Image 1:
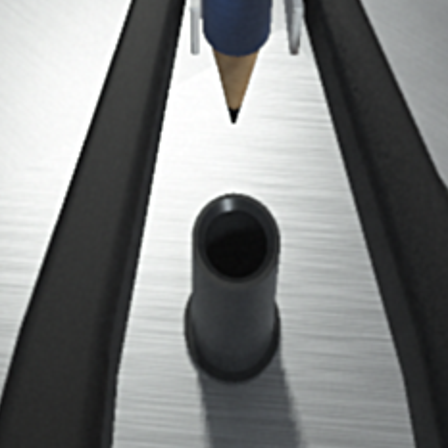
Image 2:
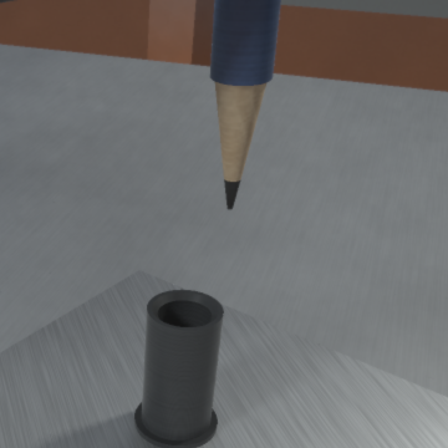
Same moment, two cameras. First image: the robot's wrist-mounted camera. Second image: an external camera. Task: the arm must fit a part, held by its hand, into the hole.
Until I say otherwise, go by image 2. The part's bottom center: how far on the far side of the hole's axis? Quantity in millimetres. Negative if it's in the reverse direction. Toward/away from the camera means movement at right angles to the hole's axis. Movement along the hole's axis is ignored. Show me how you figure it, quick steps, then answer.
Image 2: bottom at [229, 208], hole at [185, 309]
Image 1: bottom at [233, 121], hole at [236, 238]
Let g be the gap along the axis, d the offset away from image 2's camera, and s the offset to the right in image 2
s ≈ 8.7 mm
In image 2 it looks 25.4 mm out along the axis: 0.85 g + 0.53 d - 0.01 s = 25.4
In image 1 it looks -1.7 mm across the axis (right is positive): -0.93 d + 0.37 s = -1.7
Solving: g = 26.7 mm, d = 5.3 mm
=> 5.3
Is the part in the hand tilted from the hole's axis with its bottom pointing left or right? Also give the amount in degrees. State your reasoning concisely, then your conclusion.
Bottom at [229, 208]
30 mm back along its center line: [240, 84]
If it were straight, that would be at [244, 84]
The difference has a component of 3.8 px left
At about 4.53 px/mm, that's 3.8 / 4.53 = 0.8 mm
Its top leans asin(0.8 / 30) = 2° that way, so its bottom points right
=> Right, 2 deg
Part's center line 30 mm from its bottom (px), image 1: [236, 31]
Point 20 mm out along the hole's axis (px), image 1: [238, 186]
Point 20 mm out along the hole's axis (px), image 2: [191, 240]
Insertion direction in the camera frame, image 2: [0.00, 0.80, 0.60]
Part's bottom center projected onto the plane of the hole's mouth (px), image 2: [219, 301]
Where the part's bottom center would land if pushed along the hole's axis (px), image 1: [230, 192]
